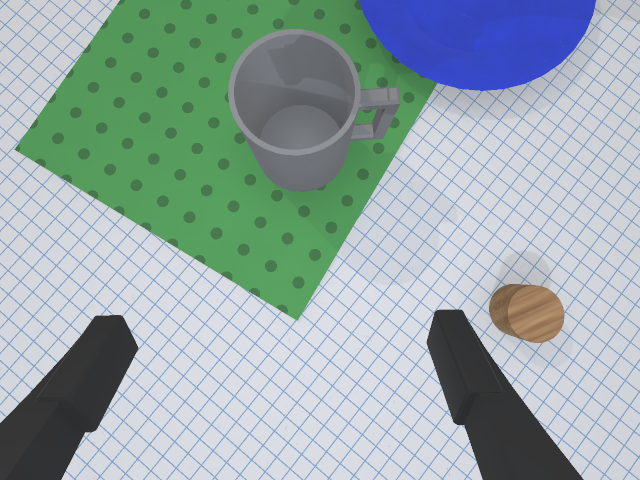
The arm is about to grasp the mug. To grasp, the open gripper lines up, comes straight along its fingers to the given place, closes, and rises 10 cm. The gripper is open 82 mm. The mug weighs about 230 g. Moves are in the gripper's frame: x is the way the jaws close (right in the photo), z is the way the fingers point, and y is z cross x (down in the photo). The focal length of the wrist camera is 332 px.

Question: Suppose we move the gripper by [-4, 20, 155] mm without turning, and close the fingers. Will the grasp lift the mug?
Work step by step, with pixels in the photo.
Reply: Open fingertips: [236, 172] and [354, 171]
Their height above the table: 60 mm
Way in: clear.
The fingers overlap it by 6 mm from their tips.
They only catch its edge, so the first finger pushes it aside.
Answer: No.
